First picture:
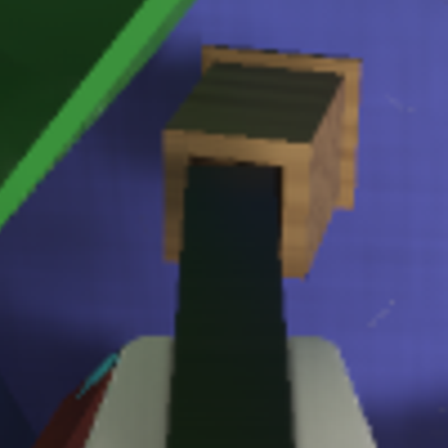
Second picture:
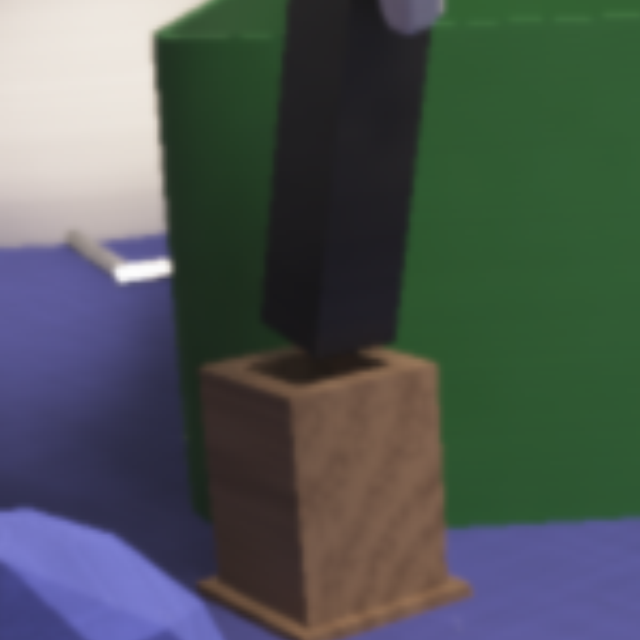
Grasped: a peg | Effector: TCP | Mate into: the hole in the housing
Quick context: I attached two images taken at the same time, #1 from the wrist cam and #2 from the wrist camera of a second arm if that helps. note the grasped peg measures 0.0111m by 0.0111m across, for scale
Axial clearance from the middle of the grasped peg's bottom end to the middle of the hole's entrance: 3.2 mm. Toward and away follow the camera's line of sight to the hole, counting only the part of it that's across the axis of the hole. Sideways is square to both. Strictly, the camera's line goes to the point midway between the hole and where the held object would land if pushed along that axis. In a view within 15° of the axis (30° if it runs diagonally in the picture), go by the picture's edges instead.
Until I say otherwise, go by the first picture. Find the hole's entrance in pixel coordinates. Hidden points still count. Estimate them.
(235, 205)
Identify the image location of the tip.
(230, 203)
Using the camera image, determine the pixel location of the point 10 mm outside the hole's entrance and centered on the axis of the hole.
(216, 238)
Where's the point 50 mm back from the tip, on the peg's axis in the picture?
(230, 417)
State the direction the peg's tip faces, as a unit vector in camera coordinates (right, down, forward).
[0.00, -0.41, 0.91]
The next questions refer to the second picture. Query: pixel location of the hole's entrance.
(315, 365)
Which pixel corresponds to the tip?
(327, 335)
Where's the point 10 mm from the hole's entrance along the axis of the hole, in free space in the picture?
(309, 279)
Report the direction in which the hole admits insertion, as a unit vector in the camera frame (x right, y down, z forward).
[0.05, 0.96, 0.26]
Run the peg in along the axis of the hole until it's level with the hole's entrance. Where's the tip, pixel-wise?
(329, 362)
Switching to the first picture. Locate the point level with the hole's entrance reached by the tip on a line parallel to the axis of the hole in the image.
(236, 193)
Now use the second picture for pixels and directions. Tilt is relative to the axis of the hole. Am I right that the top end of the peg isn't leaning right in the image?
No
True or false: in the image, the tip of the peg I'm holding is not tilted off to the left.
False
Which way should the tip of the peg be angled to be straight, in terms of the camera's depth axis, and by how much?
Toward the camera, 11°
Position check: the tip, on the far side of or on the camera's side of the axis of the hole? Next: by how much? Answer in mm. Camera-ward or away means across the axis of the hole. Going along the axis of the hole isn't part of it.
far side, 0.8 mm
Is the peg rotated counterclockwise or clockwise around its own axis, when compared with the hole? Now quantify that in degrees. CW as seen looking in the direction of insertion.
counterclockwise, 1°
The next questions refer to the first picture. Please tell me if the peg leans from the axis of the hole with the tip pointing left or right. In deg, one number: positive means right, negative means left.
-12
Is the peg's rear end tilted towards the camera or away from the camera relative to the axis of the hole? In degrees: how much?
towards, 7°
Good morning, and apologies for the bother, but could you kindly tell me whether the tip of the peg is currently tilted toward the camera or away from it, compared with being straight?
Away
